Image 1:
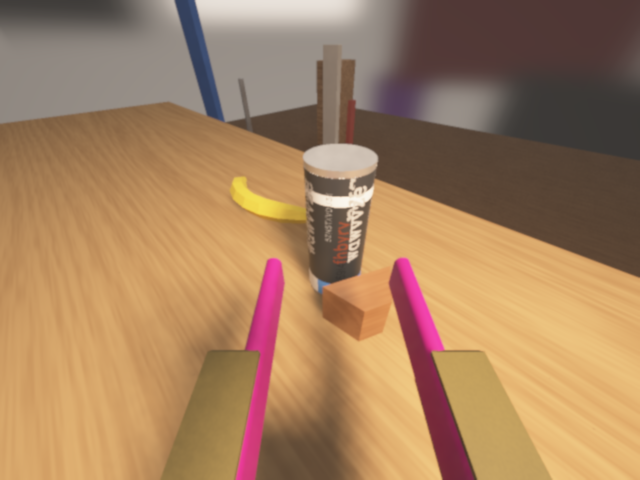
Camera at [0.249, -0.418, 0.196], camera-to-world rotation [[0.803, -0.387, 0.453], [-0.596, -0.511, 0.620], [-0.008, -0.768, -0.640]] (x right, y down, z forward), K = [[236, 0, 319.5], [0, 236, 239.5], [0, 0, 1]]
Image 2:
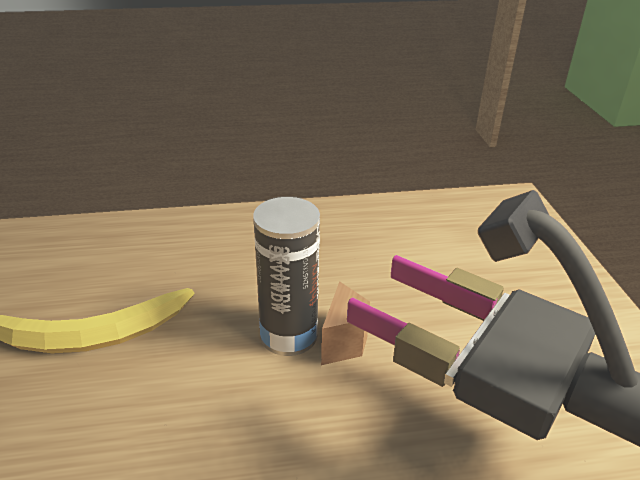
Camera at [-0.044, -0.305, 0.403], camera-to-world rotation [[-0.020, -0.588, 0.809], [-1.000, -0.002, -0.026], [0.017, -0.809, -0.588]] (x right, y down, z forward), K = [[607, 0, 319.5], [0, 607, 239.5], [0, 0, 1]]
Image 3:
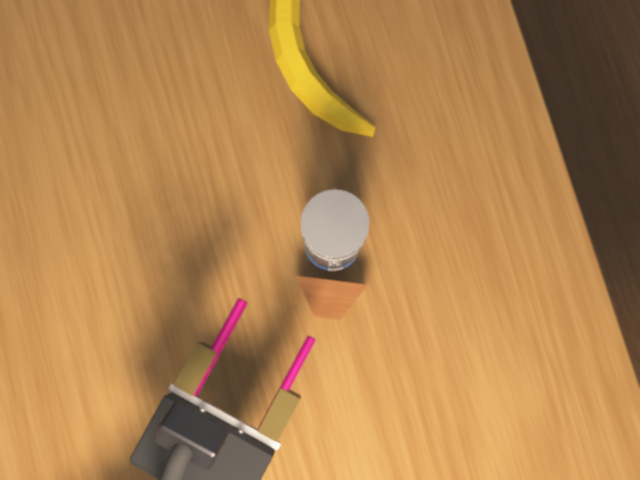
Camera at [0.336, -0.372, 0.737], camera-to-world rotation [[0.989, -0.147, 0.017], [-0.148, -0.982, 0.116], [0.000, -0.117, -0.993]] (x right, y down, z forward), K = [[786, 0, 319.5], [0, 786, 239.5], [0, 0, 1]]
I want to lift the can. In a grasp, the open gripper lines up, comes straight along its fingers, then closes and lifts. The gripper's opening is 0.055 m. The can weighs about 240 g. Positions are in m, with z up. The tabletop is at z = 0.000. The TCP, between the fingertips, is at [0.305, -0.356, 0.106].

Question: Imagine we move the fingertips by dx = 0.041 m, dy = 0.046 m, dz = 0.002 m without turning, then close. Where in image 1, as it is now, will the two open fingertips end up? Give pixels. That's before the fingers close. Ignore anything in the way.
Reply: [301, 205] and [378, 205]

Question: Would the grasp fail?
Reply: Yes.

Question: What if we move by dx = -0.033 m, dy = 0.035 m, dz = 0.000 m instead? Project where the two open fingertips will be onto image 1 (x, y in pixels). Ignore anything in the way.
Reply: [197, 261] and [298, 260]

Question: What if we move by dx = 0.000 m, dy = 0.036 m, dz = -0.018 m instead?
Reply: [258, 258] and [342, 257]

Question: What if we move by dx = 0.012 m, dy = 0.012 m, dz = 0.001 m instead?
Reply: [290, 248] and [388, 248]

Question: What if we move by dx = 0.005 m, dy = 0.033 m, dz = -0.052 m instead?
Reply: [275, 289] and [348, 289]
